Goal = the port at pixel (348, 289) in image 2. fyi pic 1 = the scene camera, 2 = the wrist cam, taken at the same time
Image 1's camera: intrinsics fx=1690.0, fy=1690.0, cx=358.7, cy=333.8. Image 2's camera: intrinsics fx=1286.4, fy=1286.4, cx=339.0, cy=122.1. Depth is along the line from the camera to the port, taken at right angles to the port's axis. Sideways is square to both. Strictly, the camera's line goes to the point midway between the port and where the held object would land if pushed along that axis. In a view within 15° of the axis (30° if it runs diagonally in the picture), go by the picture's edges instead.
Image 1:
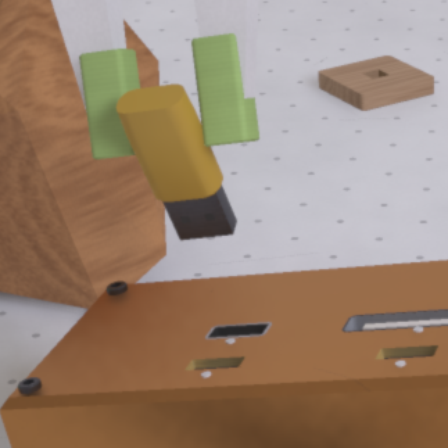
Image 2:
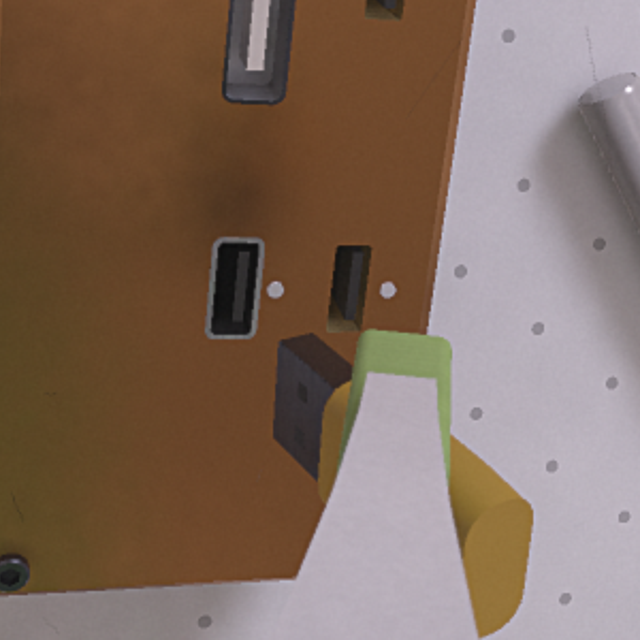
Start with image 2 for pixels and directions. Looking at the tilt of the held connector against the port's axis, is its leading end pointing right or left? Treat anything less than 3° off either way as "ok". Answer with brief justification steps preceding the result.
Leading end at [292, 384]
30 mm back along its center line: [459, 537]
If it were straight, that would be at [359, 558]
The difference has a component of 99.3 px right
At about 11.33 px/mm, that's 99.3 / 11.33 = 8.8 mm
Its back end leans asin(8.8 / 30) = 17° that way, so its leading end points left
=> Left

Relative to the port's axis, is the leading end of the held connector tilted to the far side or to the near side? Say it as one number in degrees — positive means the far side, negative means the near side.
-9

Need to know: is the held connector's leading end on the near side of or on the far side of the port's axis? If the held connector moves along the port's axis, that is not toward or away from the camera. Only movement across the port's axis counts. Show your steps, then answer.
Image 2: leading end at [292, 384], port at [348, 289]
Image 1: leading end at [208, 231], port at [215, 363]
Let g be the gap along the axis, d the offset away from image 2's camera, and s the offset to the right in image 2
s ≈ -10.8 mm
In image 2 it looks 6.1 mm out along the axis: 0.49 g + 0.87 d + 0.06 s = 6.1
In image 1 it looks 26.8 mm out along the axis: 0.91 g - 0.01 d - 0.41 s = 26.8
Solving: g = 24.5 mm, d = -6.1 mm
=> Near side
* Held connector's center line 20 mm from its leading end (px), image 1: [176, 157]
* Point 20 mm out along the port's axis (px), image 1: [191, 276]
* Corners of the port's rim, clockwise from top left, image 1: [192, 359], [246, 356], [238, 367], [184, 370]
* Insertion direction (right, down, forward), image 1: [0.20, 0.89, 0.41]
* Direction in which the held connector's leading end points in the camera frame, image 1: [0.26, 0.69, 0.67]
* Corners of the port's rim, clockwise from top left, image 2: [336, 245], [372, 245], [361, 332], [325, 332]
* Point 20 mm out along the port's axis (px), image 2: [390, 365]
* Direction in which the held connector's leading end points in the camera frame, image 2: [-0.53, -0.30, 0.79]
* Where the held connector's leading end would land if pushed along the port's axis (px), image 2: [254, 287]
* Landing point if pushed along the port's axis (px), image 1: [236, 336]
